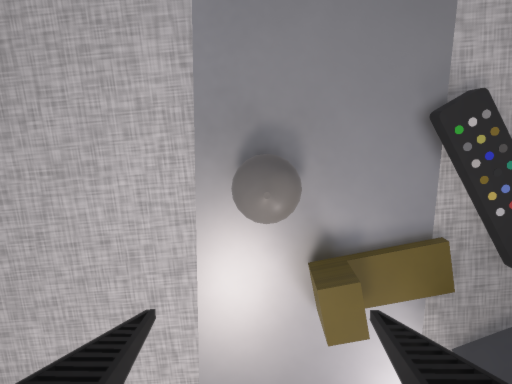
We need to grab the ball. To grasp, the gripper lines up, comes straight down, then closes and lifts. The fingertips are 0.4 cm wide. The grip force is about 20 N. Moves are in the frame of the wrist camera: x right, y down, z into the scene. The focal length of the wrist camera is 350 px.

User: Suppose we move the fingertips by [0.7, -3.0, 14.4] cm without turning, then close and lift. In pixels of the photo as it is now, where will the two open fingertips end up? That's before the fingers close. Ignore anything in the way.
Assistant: [214, 216] and [320, 216]

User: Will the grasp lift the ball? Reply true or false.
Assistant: false
